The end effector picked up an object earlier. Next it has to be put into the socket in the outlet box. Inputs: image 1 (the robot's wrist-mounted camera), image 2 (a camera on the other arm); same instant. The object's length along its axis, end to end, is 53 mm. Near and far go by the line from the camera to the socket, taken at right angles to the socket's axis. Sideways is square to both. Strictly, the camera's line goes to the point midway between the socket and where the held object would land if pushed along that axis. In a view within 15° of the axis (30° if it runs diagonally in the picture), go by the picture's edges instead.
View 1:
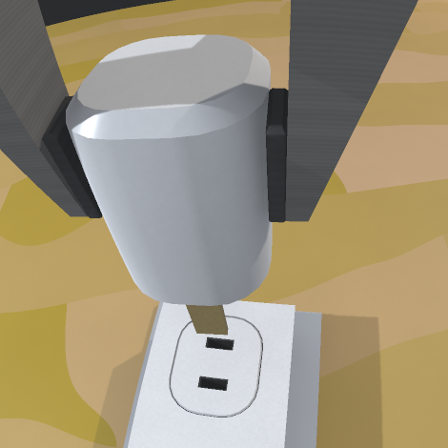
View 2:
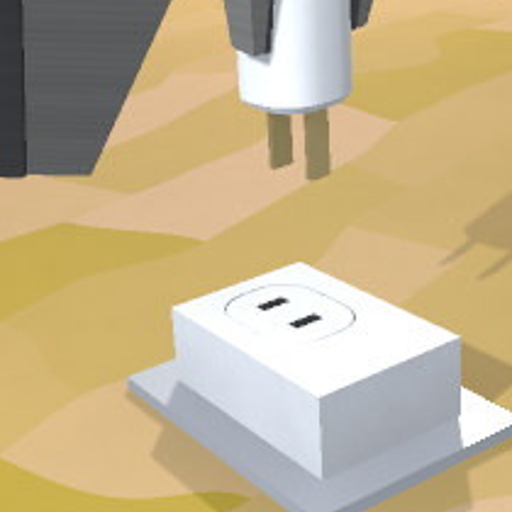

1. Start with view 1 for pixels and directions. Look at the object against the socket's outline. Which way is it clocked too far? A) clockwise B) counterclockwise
B
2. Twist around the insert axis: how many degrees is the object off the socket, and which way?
3.9°, counterclockwise
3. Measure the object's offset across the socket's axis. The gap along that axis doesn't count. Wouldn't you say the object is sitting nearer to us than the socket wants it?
Yes
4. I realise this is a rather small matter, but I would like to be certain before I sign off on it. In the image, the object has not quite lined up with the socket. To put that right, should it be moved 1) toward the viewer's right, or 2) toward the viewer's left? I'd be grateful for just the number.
2
